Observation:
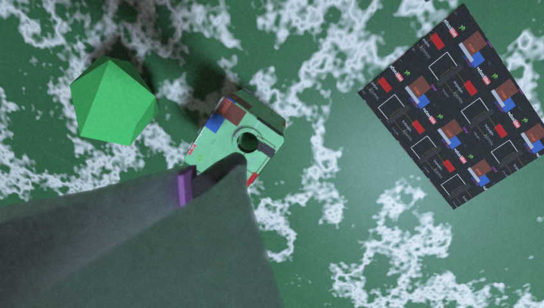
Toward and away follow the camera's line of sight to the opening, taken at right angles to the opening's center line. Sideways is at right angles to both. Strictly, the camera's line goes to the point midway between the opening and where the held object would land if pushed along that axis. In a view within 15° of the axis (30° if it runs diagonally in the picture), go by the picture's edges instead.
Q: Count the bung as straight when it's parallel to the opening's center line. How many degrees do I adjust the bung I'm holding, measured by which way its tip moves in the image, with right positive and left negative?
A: -7°
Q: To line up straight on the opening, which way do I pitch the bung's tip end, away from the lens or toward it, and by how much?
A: Away from the lens, 5°
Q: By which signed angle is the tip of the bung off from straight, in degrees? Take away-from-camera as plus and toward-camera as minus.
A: -5°
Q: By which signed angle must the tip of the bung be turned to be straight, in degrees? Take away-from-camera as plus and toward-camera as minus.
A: +5°
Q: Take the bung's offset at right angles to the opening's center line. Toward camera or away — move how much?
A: 1.6 mm away from the camera.
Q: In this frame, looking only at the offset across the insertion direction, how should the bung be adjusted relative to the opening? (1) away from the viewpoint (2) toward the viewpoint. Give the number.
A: 1
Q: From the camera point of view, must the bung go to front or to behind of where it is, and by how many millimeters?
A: To behind, 1.6 mm
